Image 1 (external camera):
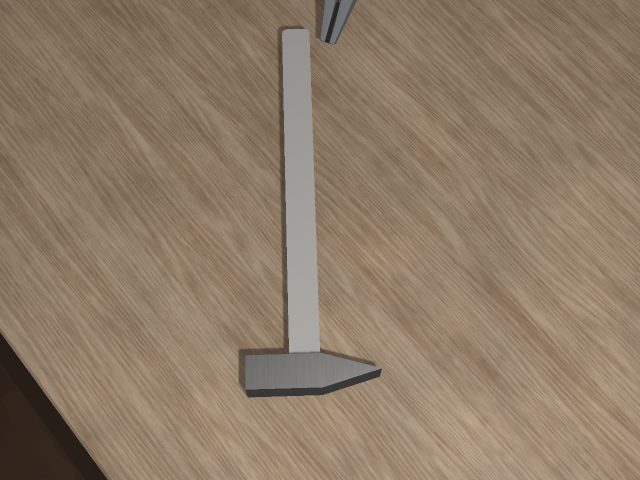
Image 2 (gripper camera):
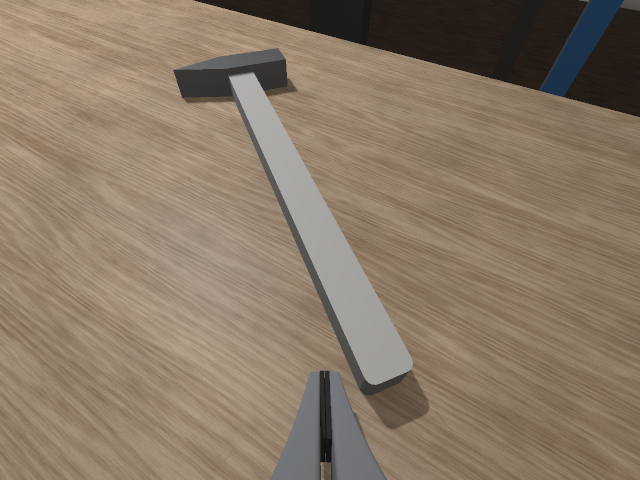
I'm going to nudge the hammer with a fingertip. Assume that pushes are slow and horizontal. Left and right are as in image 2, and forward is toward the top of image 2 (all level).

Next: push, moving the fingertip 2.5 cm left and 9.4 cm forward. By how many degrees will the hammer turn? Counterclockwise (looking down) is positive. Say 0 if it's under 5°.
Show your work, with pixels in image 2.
The push goes from (324, 380) to (277, 201).
In image 2, it goes mostly up.
The center of mass is at (248, 86).
The push's line passes through the center of mass.
Pushing up, through the center of mass, slides it with almost no turn.
Answer: 0
